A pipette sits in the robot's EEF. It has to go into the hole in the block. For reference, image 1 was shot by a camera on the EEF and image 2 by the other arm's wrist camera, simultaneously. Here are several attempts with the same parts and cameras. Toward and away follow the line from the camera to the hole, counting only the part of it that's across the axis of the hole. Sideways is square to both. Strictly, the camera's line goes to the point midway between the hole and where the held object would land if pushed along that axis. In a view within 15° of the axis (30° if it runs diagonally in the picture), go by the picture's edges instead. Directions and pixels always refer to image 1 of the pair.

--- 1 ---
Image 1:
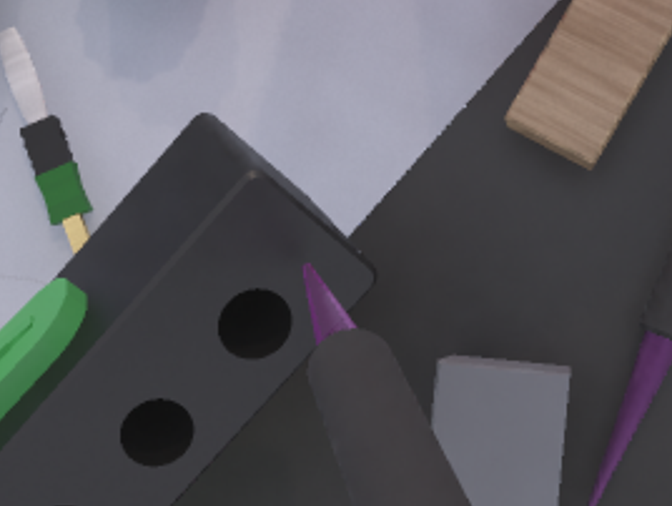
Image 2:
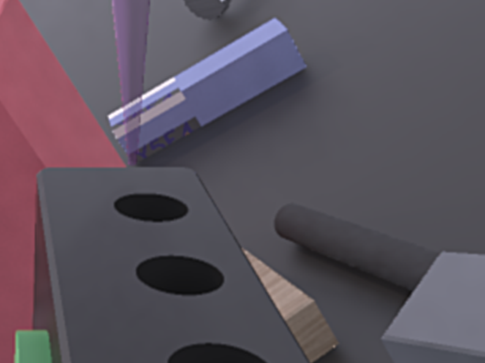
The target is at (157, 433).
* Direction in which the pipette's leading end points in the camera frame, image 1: [-0.07, -0.35, 0.93]

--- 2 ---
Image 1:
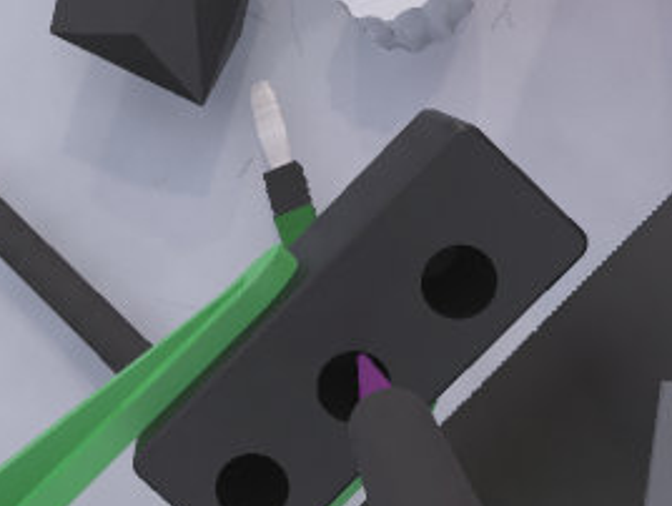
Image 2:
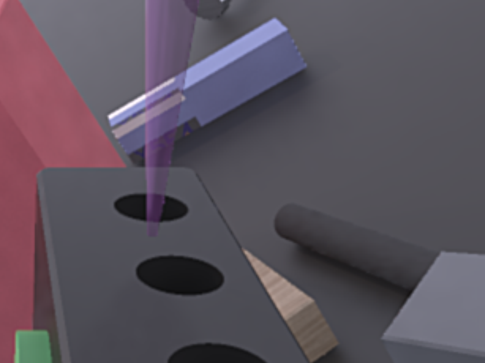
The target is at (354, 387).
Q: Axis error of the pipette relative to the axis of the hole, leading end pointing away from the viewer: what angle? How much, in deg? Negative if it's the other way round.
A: 0.0
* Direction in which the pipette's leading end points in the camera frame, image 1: [0.02, -0.19, 0.98]

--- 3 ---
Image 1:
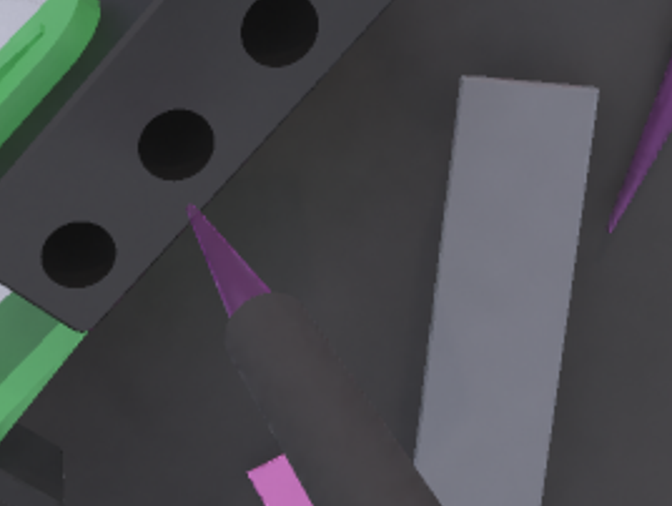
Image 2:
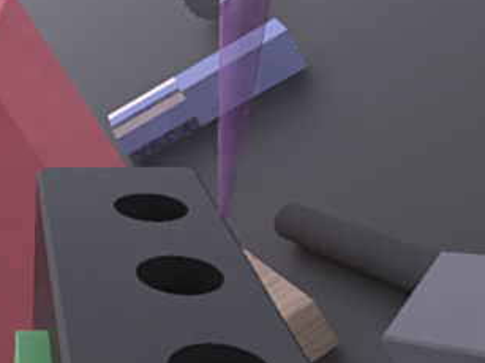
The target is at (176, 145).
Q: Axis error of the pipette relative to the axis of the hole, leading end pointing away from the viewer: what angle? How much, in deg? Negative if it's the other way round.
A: +1.5
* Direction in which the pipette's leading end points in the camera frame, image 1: [-0.25, -0.45, 0.86]

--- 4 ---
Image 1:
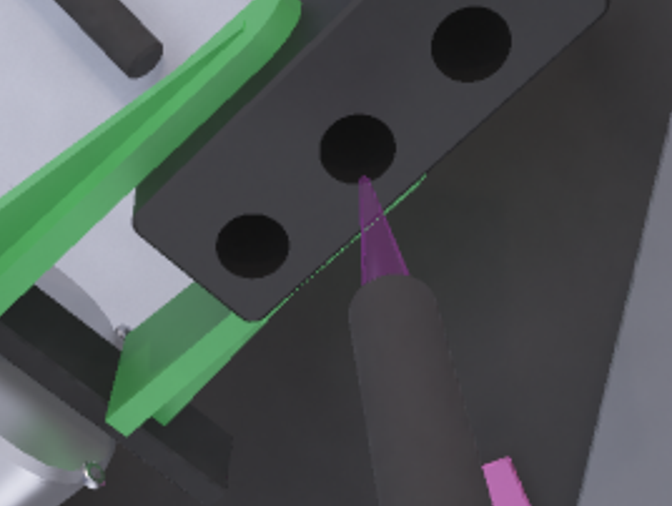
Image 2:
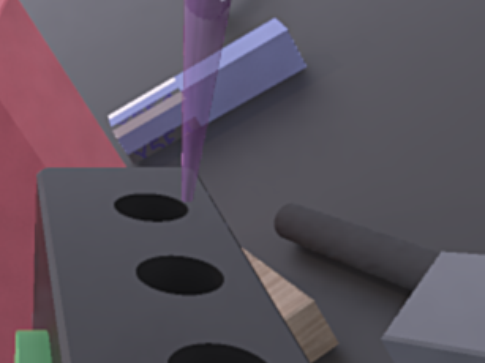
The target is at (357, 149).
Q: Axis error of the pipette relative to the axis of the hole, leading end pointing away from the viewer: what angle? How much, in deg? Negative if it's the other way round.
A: 0.0
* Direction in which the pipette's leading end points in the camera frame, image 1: [0.01, -0.50, 0.87]

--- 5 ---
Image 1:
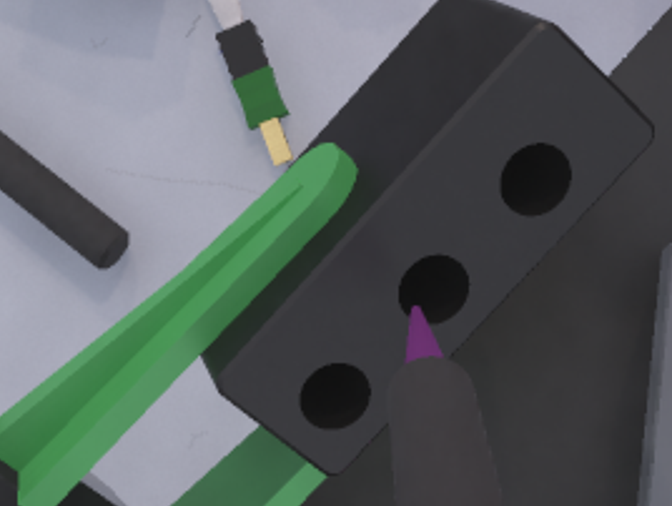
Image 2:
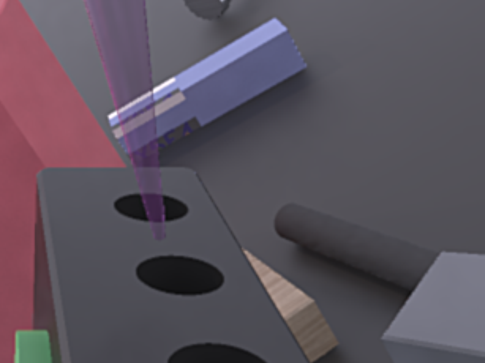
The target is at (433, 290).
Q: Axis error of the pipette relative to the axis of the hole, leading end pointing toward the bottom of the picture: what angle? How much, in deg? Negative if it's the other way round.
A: +4.0
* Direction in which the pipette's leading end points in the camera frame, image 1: [0.10, -0.28, 0.95]

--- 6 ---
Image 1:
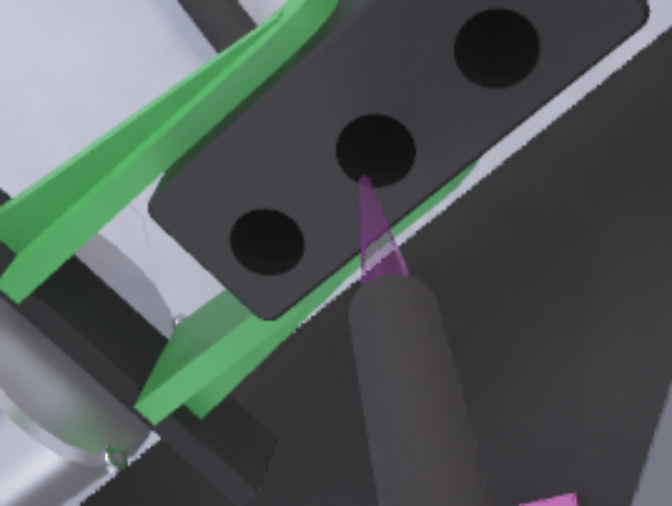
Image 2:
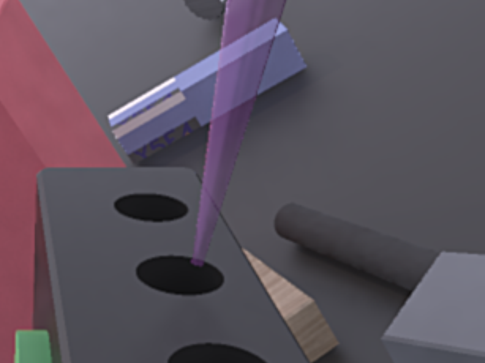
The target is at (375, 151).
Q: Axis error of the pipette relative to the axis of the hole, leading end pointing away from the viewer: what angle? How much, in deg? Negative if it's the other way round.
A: +1.6
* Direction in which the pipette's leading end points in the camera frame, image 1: [0.01, -0.50, 0.87]
